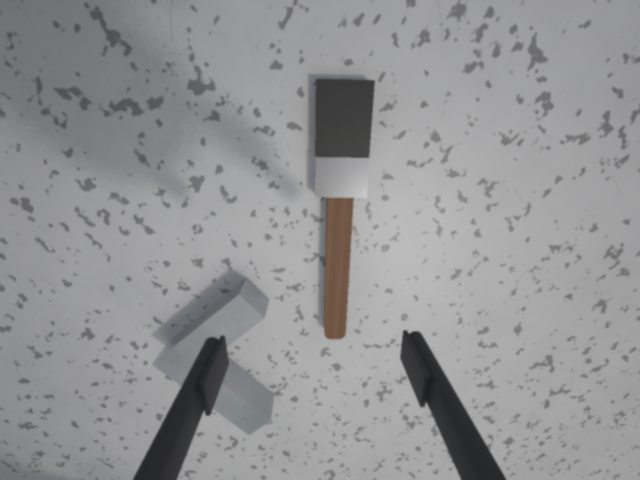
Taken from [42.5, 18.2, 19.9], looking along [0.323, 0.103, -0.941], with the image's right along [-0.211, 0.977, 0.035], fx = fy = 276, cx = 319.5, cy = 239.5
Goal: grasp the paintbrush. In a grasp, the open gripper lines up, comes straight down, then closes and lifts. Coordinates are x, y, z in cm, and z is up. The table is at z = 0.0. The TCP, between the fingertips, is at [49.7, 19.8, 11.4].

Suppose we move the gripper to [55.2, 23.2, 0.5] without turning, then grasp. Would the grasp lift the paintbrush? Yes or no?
Yes

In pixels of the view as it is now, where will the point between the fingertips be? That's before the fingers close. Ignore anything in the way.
[338, 314]

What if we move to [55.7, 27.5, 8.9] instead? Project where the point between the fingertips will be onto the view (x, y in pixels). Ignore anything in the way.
[426, 421]

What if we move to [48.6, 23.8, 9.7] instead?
[406, 313]

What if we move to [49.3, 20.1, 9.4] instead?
[320, 309]

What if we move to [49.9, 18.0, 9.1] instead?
[272, 308]

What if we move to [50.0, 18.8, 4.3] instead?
[295, 268]

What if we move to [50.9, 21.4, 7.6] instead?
[337, 318]

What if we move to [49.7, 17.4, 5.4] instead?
[271, 267]

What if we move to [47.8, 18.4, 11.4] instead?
[285, 297]
